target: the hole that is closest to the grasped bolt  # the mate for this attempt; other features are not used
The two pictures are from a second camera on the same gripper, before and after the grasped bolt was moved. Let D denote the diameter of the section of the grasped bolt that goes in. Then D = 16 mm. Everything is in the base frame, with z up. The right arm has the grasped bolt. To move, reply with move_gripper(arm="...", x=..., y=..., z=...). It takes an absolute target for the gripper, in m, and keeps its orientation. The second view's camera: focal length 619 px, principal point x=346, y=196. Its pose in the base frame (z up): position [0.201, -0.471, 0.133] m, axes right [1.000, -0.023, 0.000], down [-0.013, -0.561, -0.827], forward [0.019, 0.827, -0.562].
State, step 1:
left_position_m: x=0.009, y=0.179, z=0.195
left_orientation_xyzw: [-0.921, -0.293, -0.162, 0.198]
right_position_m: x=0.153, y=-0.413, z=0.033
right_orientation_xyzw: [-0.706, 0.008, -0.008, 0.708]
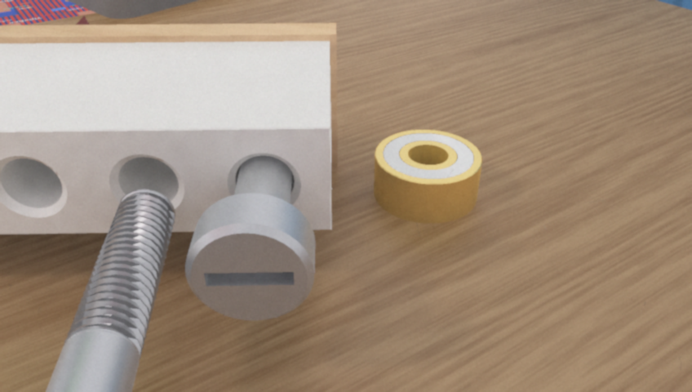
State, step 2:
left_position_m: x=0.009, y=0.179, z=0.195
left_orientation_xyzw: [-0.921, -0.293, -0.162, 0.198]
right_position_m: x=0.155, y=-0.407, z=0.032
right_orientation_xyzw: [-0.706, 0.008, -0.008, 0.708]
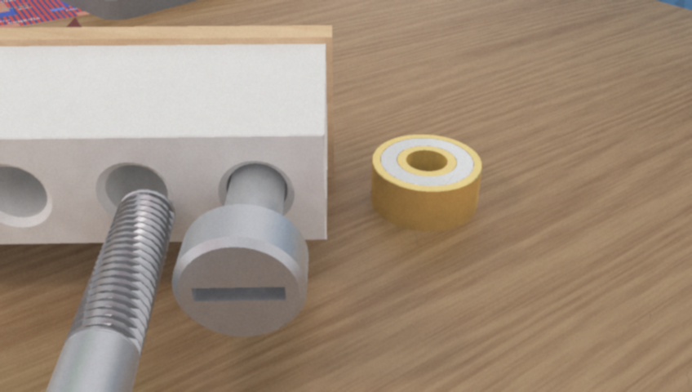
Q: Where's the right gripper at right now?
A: x=0.155, y=-0.407, z=0.032
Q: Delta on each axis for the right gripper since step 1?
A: x=0.002, y=0.006, z=-0.001
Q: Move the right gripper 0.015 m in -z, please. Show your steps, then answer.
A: Now at x=0.155, y=-0.407, z=0.032
Move by x=0.000, y=0.000, z=-0.015
x: 0.155 + 0.000 = 0.155
y: -0.407 + 0.000 = -0.407
z: 0.032 - 0.015 = 0.017
Final answer: move_gripper(arm="right", x=0.155, y=-0.407, z=0.017)
